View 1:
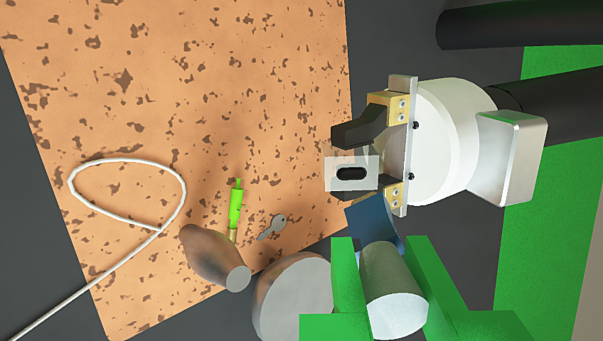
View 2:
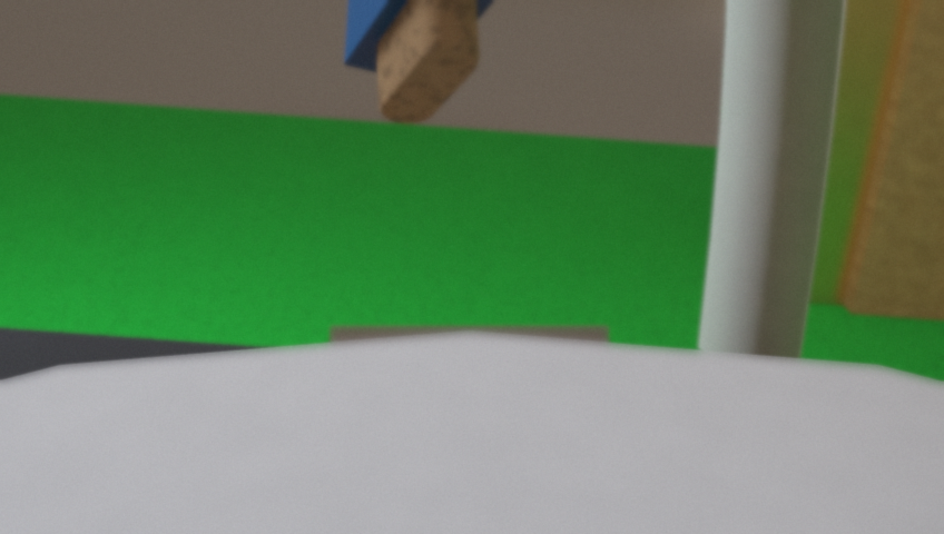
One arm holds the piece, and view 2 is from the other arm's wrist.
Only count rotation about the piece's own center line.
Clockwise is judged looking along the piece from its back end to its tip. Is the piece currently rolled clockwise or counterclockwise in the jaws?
Counterclockwise
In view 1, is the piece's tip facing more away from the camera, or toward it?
Away
